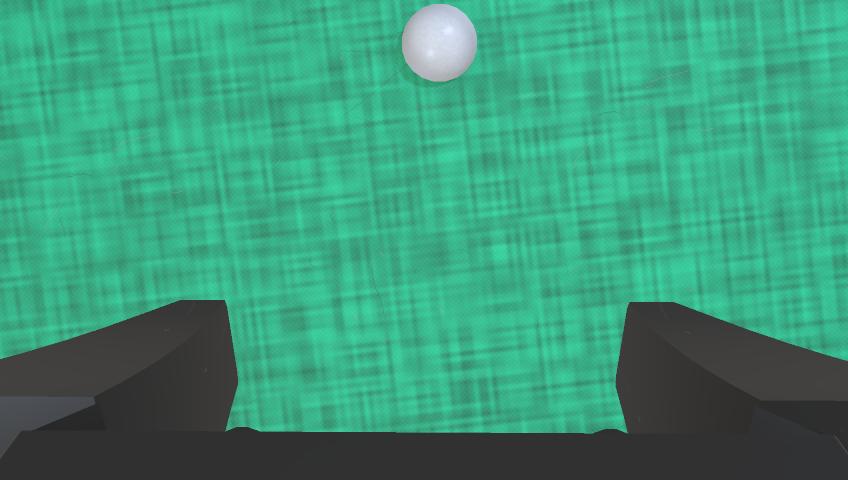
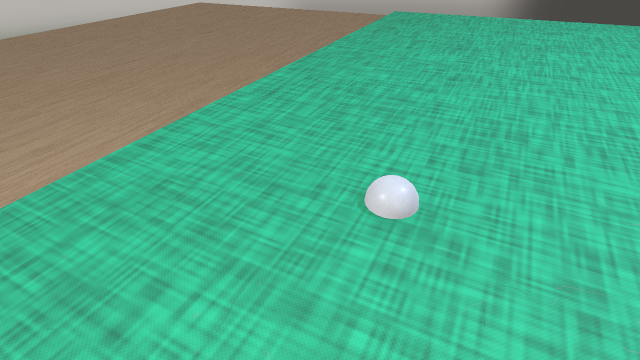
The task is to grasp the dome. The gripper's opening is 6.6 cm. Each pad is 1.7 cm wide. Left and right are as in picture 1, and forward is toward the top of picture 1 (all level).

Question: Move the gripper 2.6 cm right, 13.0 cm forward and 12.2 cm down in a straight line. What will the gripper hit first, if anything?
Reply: Nothing
